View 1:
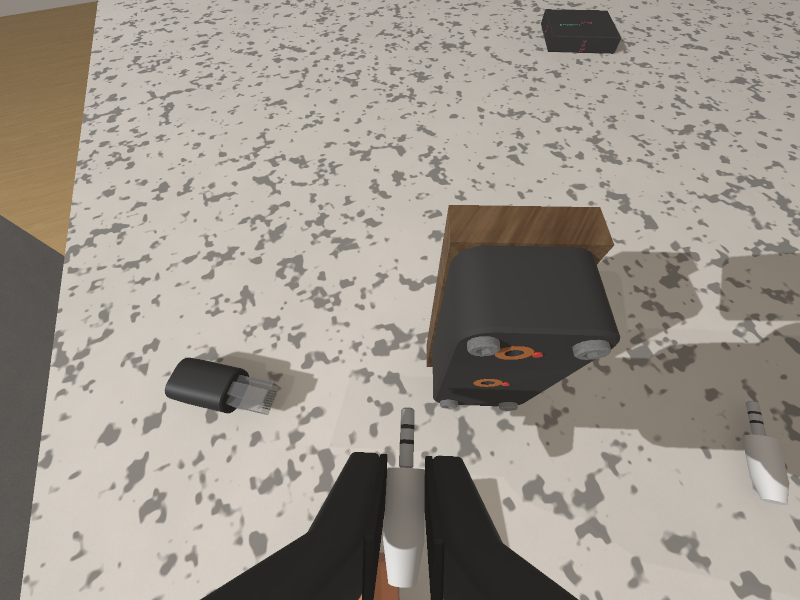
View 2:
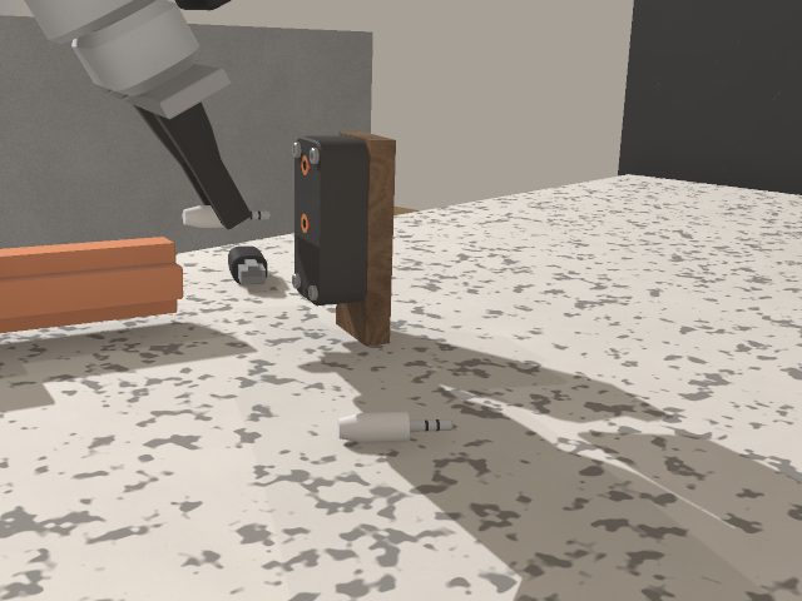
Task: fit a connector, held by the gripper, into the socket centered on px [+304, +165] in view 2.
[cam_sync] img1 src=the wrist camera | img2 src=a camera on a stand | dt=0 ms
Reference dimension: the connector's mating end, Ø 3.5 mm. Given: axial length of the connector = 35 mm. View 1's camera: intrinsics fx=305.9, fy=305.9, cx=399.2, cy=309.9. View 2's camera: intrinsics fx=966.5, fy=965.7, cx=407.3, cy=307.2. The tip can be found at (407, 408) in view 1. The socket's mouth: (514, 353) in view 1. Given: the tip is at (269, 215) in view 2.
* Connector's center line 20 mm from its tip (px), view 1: (405, 498)
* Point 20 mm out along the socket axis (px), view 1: (529, 462)
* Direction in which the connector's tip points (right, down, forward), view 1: [0.05, -0.87, 0.49]
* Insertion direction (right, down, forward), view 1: [0.04, -0.88, 0.47]
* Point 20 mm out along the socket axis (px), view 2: (254, 166)
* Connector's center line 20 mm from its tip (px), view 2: (221, 216)
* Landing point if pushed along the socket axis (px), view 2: (287, 214)
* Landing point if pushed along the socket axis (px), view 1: (408, 380)

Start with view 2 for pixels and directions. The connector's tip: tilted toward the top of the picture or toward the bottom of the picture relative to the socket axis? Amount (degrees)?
1.3° down

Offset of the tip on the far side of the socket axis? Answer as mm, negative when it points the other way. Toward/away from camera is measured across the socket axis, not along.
24.7

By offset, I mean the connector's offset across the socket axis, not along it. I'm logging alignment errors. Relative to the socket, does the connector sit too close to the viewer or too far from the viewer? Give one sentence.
It sits too far from the viewer.

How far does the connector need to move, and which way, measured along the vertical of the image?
19.1 mm toward the top

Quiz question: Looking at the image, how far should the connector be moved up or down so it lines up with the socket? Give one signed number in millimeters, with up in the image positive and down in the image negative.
+19.1 mm

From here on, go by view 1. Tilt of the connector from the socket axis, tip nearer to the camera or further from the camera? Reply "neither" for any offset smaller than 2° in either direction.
neither
